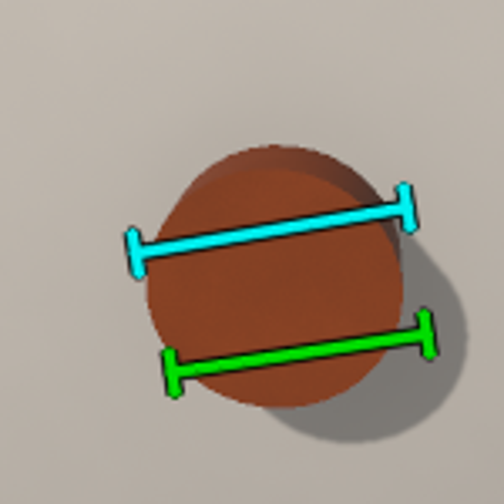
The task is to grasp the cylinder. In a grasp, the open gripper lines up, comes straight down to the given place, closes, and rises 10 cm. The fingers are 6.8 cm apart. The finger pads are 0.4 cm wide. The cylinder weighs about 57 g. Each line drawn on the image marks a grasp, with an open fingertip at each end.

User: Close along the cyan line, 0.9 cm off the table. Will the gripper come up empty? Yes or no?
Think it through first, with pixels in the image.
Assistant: Open fingertips: (135, 253) and (407, 207)
Way in: clear.
The fingers overlap it by 1.2 cm from their tips.
Width at the pads: 5.7 cm
Once gripped, the pads press on it about 15° from head-on.
Weight: about 57 g
Center of mass: (277, 277), 1.2 cm horizontally from the middle of where it's gripped
The pads can hold that.
Answer: No
